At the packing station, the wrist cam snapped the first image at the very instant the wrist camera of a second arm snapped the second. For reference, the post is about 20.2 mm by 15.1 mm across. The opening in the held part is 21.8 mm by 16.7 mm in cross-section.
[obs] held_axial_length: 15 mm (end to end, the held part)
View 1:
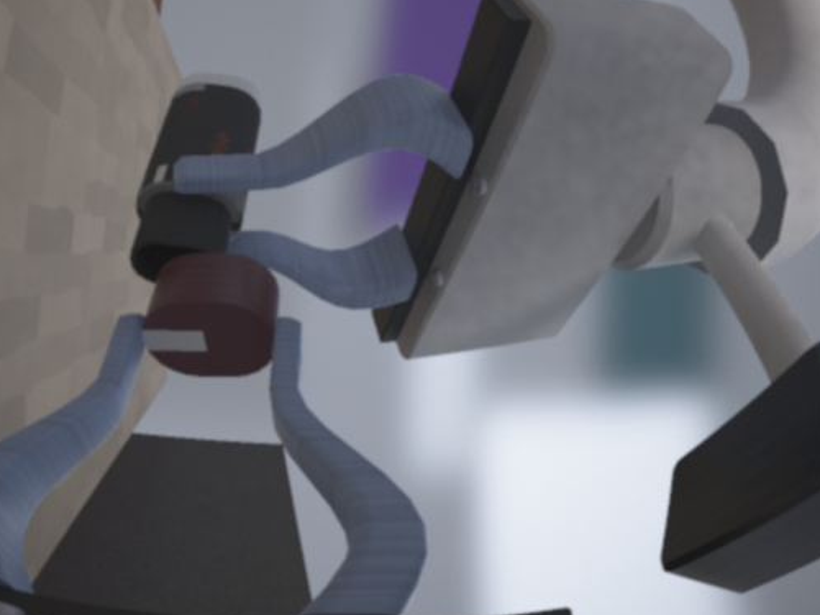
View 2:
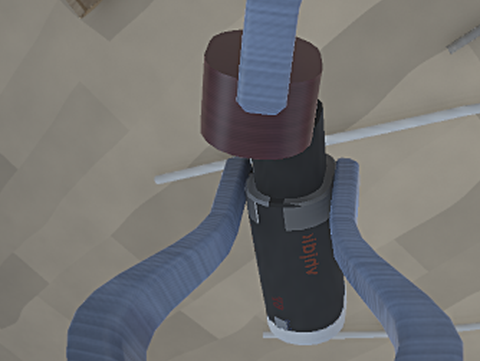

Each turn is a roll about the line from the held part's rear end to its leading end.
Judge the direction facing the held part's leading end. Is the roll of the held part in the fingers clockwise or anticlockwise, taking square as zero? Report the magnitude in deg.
clockwise, 1.6°

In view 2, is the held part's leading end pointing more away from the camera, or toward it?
away

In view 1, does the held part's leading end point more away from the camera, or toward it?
away

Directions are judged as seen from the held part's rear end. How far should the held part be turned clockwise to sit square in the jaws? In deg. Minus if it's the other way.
1.6

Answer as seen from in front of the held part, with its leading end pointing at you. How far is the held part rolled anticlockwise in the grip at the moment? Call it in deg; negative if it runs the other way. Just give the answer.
-1.6
